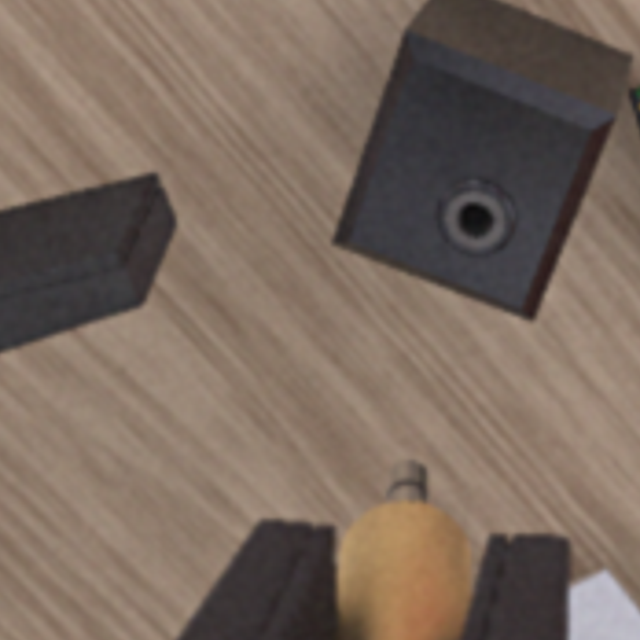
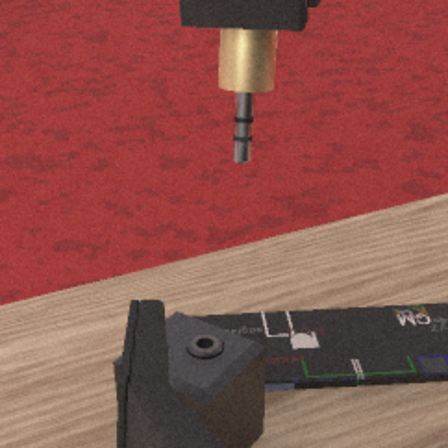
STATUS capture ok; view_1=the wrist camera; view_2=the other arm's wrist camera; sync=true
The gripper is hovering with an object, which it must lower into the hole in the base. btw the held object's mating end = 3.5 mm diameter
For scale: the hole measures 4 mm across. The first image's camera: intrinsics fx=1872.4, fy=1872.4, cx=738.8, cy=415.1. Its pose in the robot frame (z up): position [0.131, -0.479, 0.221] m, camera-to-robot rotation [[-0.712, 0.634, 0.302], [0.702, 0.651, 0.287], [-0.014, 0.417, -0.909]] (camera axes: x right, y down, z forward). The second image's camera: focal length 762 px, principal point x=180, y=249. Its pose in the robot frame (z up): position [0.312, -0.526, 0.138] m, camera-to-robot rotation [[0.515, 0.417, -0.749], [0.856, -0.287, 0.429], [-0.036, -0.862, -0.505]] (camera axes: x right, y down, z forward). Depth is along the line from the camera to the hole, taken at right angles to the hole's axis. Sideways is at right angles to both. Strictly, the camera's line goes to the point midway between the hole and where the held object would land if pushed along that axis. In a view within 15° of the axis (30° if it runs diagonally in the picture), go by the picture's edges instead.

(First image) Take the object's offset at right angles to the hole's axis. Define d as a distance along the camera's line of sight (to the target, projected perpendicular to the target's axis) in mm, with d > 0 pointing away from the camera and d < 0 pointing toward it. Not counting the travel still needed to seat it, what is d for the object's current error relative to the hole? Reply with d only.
7.2

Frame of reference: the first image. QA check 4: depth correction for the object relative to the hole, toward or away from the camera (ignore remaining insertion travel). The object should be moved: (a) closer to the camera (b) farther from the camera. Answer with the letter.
a

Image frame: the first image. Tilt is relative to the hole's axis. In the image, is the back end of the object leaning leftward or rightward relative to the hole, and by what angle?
Rightward, 9°
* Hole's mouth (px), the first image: x=475, y=220
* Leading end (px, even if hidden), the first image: x=408, y=474
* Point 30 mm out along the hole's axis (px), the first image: x=428, y=327
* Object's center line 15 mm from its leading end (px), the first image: x=405, y=563
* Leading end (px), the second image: x=241, y=161
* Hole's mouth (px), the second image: x=205, y=343
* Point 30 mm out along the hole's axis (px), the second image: x=202, y=223
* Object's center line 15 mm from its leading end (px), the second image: x=246, y=81
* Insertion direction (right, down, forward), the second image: [0.04, 0.86, 0.51]
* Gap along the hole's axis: 44.0 mm
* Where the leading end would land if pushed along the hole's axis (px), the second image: x=240, y=347
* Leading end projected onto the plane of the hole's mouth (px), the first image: x=480, y=291
